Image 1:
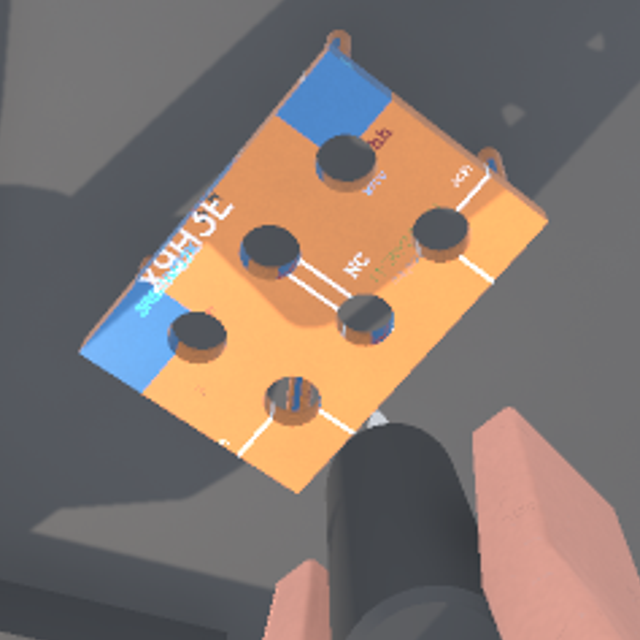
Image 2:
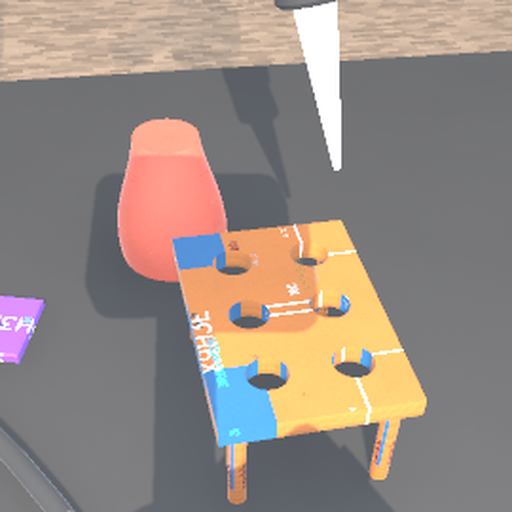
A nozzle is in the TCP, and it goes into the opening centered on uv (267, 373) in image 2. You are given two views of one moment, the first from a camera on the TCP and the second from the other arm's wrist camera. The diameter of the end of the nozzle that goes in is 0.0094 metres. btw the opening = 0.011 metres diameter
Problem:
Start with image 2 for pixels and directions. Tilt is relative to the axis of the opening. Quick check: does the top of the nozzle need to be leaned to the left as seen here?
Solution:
No.
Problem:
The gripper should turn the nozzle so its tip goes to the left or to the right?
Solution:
So the tip goes to the left.
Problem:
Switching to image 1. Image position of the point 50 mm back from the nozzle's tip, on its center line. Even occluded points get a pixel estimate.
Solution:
(399, 527)
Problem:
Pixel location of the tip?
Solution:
(376, 417)
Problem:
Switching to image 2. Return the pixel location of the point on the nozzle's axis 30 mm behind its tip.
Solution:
(317, 26)
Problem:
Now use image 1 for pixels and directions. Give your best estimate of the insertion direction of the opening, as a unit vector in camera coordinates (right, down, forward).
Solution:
[-0.07, -0.35, 0.94]
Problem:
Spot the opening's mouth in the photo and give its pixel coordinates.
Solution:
(197, 337)
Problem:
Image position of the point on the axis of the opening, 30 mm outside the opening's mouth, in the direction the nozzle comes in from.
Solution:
(171, 429)
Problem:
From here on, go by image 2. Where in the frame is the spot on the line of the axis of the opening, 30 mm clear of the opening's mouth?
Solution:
(271, 275)
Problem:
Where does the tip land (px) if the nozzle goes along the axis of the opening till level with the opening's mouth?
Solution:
(324, 294)
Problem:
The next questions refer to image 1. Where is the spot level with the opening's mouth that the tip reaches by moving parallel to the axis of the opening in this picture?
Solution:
(376, 303)
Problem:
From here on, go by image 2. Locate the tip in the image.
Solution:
(337, 168)
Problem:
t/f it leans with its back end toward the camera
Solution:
false
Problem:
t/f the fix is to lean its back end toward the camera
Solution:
true
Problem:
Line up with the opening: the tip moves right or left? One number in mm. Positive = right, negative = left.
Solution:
-12.9
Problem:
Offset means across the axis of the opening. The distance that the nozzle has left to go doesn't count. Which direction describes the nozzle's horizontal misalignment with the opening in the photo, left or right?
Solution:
Right
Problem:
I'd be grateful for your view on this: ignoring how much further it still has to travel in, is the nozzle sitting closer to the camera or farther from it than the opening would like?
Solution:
farther
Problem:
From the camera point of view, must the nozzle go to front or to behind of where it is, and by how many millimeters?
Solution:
To front, 31.1 mm
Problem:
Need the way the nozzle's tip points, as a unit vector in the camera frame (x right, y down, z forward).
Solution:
[0.19, 0.79, 0.58]
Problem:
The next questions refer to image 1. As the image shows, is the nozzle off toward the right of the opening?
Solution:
Yes
